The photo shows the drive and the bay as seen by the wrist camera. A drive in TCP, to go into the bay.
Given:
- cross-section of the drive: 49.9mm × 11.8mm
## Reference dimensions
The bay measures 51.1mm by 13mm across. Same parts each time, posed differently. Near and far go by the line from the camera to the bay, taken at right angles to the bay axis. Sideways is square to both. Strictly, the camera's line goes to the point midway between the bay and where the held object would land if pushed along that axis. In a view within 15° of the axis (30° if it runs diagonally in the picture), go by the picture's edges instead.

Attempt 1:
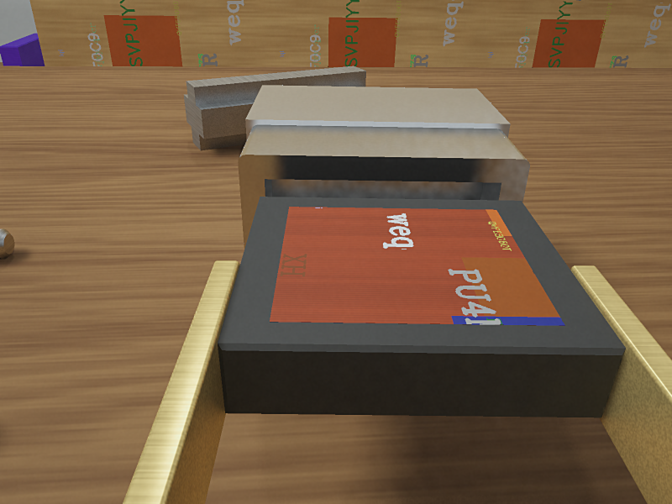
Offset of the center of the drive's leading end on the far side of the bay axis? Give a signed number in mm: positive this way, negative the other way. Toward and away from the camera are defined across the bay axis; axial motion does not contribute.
-3
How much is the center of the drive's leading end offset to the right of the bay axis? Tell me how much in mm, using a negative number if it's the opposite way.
1
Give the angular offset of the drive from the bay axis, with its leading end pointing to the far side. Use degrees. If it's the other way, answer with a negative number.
0
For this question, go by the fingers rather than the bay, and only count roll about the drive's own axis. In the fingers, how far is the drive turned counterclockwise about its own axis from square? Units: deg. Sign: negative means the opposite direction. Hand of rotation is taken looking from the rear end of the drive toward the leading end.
0
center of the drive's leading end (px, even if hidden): (388, 224)
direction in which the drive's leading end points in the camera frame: [0.00, -0.49, 0.87]
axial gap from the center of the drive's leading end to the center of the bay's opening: 14 mm

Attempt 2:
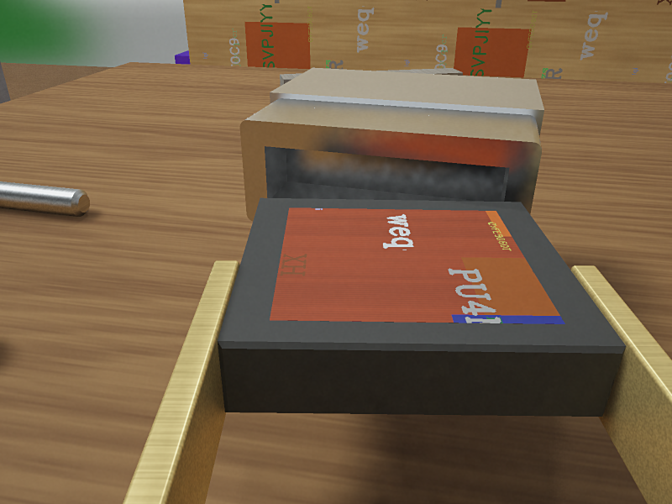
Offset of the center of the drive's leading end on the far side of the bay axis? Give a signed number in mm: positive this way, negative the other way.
2
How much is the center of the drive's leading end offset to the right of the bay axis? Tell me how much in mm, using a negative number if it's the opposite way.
5
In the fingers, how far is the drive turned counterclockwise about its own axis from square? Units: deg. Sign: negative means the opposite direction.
0
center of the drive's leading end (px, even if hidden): (388, 226)
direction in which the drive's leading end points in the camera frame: [0.00, -0.48, 0.88]
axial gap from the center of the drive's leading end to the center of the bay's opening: 10 mm

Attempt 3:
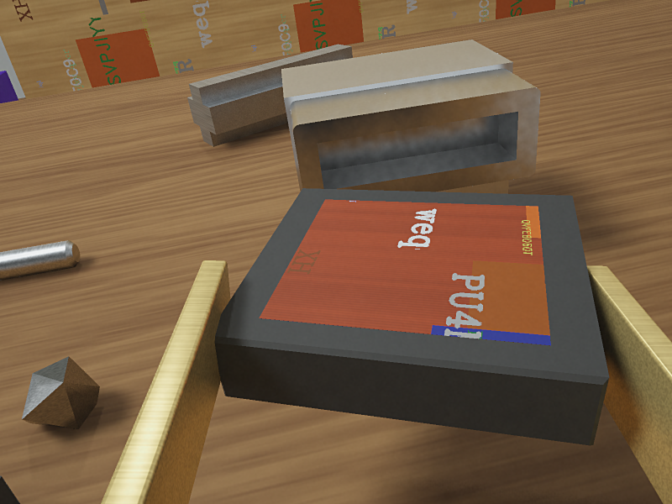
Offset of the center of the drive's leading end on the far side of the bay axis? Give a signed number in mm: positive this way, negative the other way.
-5
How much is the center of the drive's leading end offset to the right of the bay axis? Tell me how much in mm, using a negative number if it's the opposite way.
-6
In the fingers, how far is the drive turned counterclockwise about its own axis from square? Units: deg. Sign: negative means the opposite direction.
7
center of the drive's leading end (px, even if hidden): (429, 217)
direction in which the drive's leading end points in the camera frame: [0.25, -0.55, 0.80]
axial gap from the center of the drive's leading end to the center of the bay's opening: 39 mm

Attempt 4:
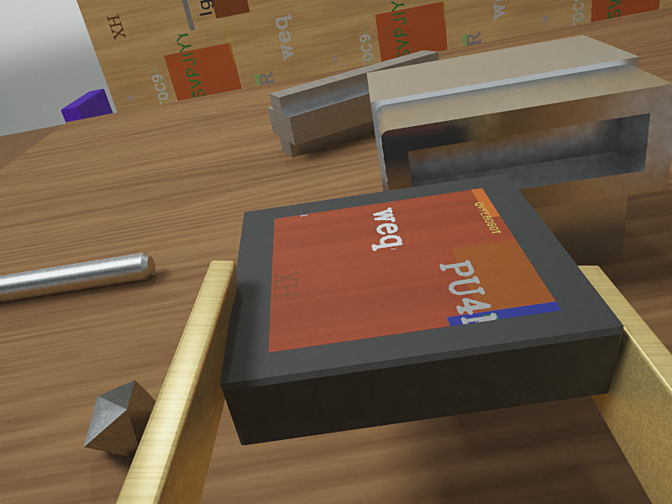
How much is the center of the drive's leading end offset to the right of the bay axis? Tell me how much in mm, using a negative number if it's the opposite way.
-32
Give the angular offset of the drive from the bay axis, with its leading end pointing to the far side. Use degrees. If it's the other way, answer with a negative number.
-6
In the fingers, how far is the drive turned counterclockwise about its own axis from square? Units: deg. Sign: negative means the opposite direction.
8
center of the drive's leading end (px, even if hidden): (377, 217)
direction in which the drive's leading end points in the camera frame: [-0.07, -0.54, 0.84]
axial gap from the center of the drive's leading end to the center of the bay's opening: 20 mm

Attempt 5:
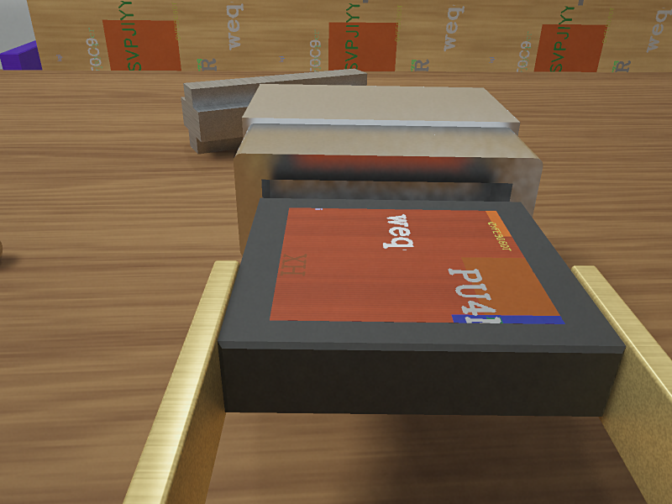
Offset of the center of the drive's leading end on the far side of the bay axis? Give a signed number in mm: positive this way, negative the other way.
0
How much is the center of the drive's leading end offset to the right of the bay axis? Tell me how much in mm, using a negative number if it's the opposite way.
0
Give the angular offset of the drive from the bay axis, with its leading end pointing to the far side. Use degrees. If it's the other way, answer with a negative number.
0
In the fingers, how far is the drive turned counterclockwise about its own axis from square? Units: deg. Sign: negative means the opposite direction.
0
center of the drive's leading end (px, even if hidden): (388, 226)
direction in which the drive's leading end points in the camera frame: [0.00, -0.48, 0.88]
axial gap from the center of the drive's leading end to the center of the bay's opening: 7 mm

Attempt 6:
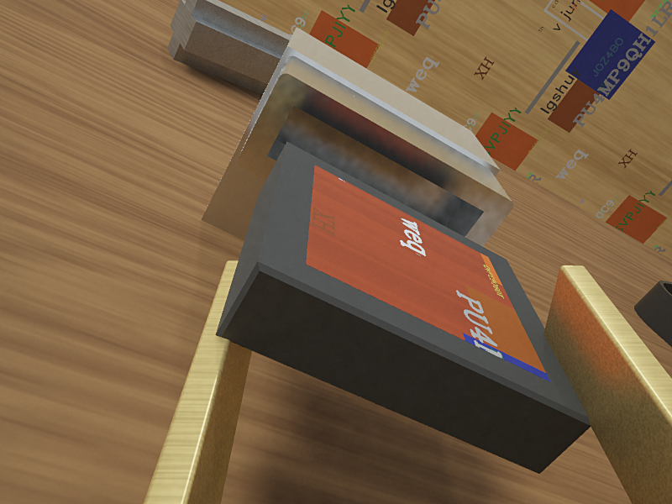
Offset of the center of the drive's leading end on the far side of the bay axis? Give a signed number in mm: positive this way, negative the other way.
0
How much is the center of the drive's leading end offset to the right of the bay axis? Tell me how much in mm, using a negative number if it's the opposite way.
0
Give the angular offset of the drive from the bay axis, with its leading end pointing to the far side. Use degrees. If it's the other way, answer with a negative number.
0
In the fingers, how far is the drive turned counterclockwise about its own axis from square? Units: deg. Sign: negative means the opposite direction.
-29
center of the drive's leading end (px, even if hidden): (386, 226)
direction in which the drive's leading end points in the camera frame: [0.00, -0.48, 0.88]
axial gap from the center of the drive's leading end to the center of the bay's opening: 22 mm

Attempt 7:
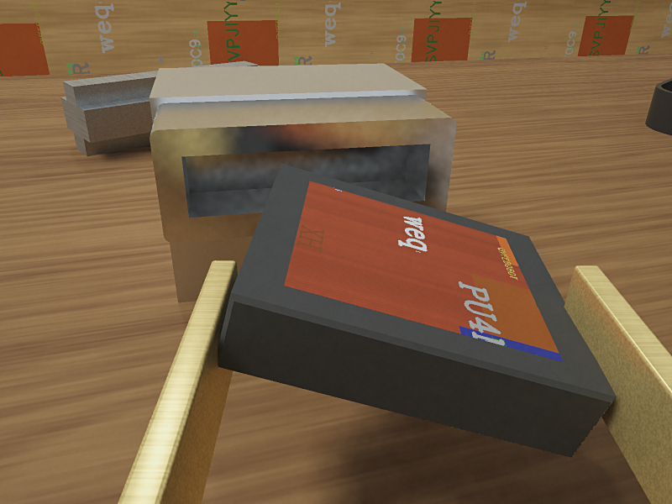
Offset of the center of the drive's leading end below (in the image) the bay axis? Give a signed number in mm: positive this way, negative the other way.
6
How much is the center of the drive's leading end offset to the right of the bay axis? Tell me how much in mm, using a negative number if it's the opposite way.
15
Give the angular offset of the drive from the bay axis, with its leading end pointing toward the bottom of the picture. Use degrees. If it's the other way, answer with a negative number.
-1
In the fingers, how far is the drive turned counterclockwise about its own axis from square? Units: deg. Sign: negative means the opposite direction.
-15
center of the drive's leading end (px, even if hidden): (397, 225)
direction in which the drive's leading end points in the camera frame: [0.05, -0.49, 0.87]
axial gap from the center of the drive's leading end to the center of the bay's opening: 14 mm

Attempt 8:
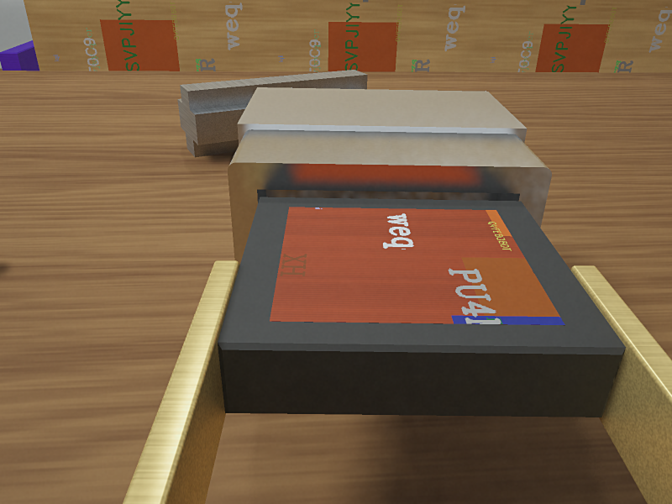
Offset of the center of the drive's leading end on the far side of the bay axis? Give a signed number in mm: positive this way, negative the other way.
0
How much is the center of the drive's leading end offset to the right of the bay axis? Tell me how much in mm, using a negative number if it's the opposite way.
0
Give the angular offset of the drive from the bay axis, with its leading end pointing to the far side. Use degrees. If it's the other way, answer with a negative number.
0
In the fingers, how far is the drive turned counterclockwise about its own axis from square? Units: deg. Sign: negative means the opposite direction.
0
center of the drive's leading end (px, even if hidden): (388, 225)
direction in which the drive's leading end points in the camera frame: [0.00, -0.49, 0.87]
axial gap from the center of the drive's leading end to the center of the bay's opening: 2 mm
